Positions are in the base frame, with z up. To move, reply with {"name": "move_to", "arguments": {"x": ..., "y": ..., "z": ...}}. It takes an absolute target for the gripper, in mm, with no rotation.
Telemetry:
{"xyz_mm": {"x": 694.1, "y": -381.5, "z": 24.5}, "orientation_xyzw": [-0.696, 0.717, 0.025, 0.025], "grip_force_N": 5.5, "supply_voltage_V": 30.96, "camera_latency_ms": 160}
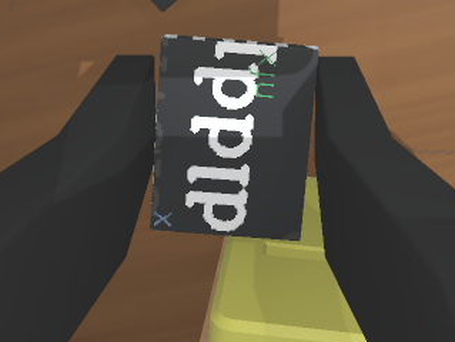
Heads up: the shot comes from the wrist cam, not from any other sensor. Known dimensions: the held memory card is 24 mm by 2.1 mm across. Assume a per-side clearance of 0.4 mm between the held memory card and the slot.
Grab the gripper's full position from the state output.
{"x": 694.1, "y": -381.5, "z": 24.5}
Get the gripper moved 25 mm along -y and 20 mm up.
{"name": "move_to", "arguments": {"x": 694.1, "y": -406.5, "z": 44.5}}
